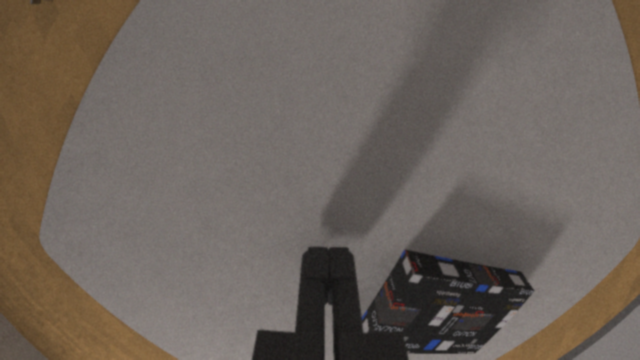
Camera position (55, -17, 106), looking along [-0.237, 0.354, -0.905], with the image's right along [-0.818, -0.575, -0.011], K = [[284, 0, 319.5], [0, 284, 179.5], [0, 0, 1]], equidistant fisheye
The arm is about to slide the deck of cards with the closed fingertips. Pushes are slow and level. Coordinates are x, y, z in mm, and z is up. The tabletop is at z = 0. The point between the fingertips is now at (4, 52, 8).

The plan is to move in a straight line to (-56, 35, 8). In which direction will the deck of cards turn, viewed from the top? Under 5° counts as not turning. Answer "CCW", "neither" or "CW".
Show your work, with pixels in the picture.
The push goes from (327, 261) to (438, 286).
In the picture, it goes mostly right.
The center of mass is at (448, 312).
The push's line passes above the center of mass.
Pushing right, above the center of mass, turns it clockwise.
Answer: CW

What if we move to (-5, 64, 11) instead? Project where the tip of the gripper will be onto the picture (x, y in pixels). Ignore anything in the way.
(327, 287)

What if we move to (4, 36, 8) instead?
(350, 237)
